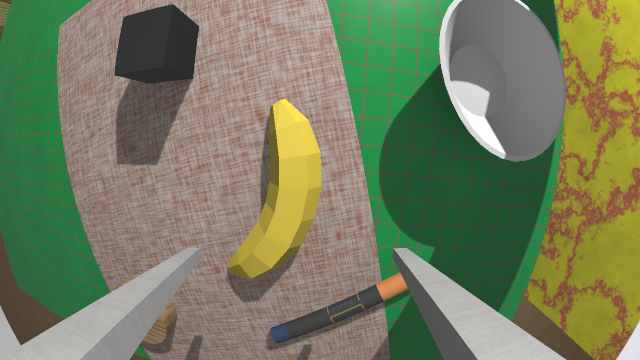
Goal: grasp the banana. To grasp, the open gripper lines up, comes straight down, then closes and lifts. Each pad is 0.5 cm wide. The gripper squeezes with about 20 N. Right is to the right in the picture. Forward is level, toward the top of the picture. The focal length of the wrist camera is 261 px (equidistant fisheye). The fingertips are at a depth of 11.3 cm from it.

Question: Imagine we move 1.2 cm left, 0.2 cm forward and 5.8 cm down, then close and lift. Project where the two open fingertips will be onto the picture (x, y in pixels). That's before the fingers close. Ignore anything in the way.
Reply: (218, 211) and (351, 211)

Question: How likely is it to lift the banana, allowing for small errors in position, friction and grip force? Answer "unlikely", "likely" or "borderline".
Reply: borderline

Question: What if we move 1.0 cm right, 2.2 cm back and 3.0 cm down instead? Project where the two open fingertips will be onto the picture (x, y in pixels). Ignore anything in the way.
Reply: (241, 264) and (390, 263)

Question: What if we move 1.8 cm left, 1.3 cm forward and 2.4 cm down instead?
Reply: (187, 210) and (349, 211)

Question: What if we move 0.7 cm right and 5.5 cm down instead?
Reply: (243, 217) and (379, 215)

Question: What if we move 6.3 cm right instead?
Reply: (333, 255) and (498, 241)

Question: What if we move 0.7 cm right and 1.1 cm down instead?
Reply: (221, 243) and (399, 242)

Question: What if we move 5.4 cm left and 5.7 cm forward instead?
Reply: (105, 137) and (268, 124)

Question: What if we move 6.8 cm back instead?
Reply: (224, 351) and (377, 353)

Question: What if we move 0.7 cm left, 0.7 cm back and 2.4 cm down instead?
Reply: (208, 244) and (367, 245)
